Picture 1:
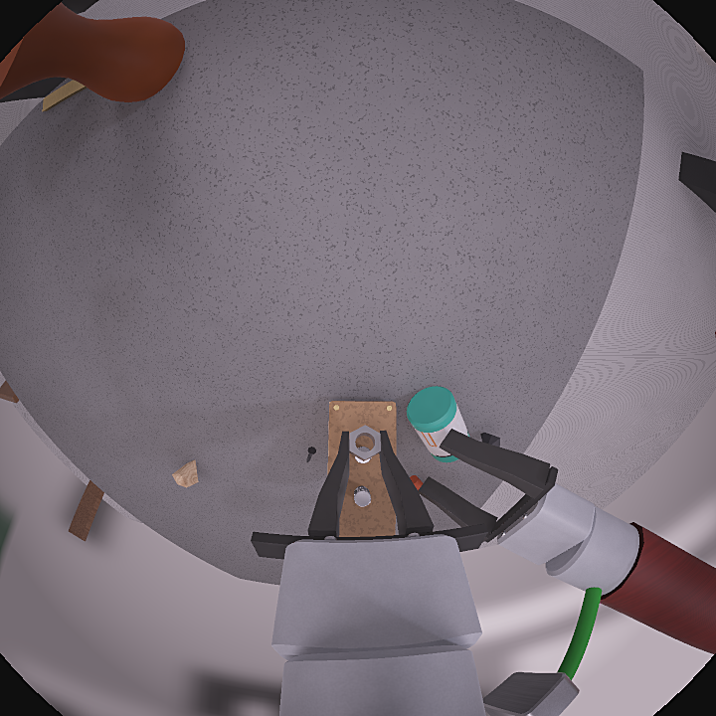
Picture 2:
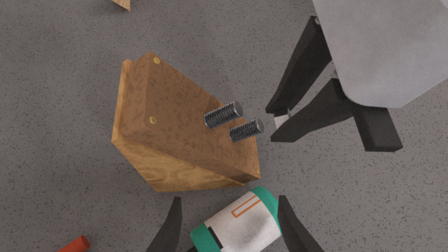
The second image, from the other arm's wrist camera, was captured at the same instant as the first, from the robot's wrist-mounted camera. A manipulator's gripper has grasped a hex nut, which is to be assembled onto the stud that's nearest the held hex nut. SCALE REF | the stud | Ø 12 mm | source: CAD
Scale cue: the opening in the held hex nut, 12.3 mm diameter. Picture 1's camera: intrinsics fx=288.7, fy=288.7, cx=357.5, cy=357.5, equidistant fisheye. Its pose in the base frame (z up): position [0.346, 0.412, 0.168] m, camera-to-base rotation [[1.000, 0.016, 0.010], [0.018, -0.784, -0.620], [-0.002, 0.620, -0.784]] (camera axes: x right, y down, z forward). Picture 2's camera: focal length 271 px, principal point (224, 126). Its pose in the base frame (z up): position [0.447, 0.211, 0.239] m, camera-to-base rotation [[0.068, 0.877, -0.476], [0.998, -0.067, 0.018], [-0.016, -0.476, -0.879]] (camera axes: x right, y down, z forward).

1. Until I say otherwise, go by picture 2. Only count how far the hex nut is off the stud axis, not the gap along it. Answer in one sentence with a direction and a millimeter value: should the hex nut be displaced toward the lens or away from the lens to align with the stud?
It should be displaced 6.1 mm toward the lens.

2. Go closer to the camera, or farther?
Closer.

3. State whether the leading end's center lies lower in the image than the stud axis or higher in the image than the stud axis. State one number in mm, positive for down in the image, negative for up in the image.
3.5

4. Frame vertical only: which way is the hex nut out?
Toward the bottom
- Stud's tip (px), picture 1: (363, 455)
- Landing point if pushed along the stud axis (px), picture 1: (363, 445)
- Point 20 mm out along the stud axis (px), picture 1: (364, 456)
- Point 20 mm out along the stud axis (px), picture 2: (285, 116)
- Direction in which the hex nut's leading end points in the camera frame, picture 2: [-0.90, 0.23, 0.37]
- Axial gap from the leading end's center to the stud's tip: 10.6 mm
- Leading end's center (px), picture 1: (363, 444)

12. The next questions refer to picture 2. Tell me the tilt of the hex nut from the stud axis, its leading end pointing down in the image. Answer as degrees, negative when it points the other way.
-6
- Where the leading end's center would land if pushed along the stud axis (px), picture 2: (265, 128)
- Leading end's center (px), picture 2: (277, 124)
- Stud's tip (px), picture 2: (260, 125)

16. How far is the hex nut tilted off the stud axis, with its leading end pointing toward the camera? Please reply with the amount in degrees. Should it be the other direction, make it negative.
7

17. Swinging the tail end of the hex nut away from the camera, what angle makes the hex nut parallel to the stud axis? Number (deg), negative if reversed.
-7

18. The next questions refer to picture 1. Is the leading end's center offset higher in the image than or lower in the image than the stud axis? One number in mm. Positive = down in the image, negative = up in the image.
-7.0

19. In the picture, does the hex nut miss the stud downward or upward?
It misses upward in the picture.
